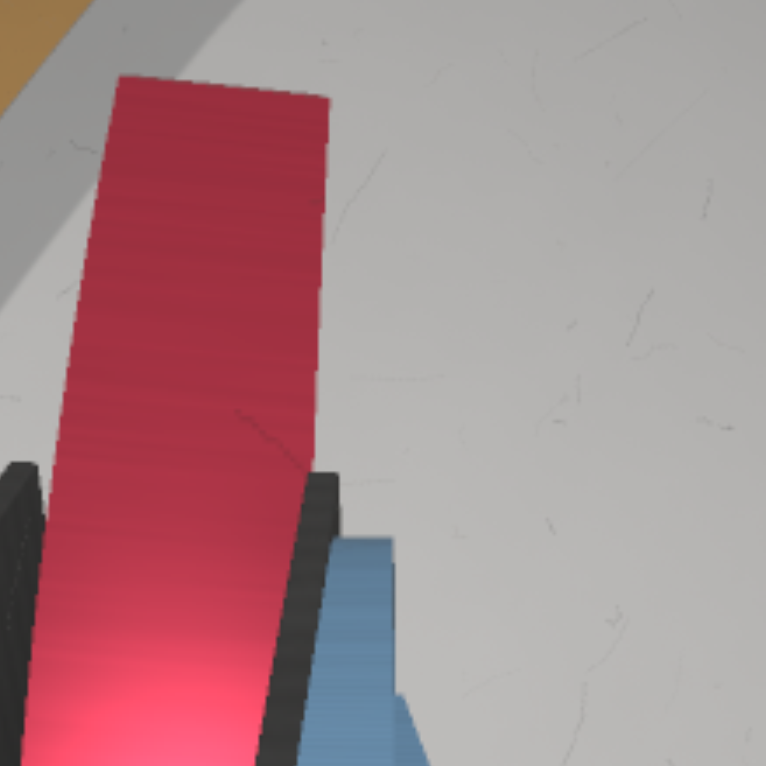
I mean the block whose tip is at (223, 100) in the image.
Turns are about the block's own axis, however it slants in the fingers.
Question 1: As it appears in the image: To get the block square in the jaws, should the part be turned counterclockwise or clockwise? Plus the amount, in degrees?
counterclockwise, 11°
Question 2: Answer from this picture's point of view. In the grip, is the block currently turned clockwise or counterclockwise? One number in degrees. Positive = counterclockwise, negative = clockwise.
-11
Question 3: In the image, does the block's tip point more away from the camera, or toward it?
away
